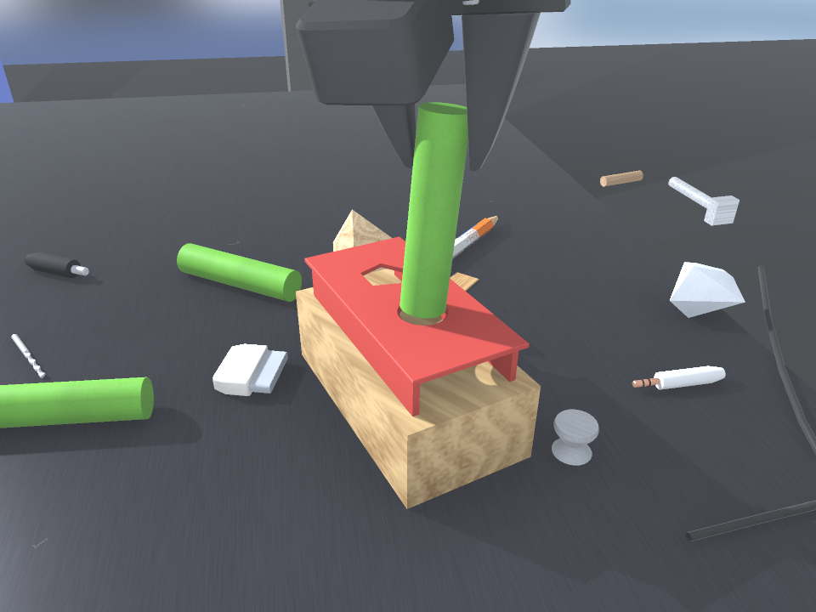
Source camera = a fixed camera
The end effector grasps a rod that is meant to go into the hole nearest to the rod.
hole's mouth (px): [422, 311]
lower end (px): [422, 306]
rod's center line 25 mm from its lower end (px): [428, 253]
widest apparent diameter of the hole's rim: 47 px
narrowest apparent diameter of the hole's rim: 25 px
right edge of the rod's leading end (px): [445, 308]
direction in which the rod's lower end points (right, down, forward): [-0.09, 0.87, 0.48]
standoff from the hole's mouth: 2 mm
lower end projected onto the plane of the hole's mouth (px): [422, 311]
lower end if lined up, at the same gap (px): [422, 306]

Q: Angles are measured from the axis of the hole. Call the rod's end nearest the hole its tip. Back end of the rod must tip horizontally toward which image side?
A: Left

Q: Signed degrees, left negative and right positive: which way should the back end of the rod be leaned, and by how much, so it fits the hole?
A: -4.7°

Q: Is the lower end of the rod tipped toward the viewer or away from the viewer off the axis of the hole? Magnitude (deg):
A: 3.2° toward

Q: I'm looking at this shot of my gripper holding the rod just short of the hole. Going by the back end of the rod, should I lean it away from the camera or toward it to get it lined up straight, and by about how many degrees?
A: Toward the camera, 3.2°
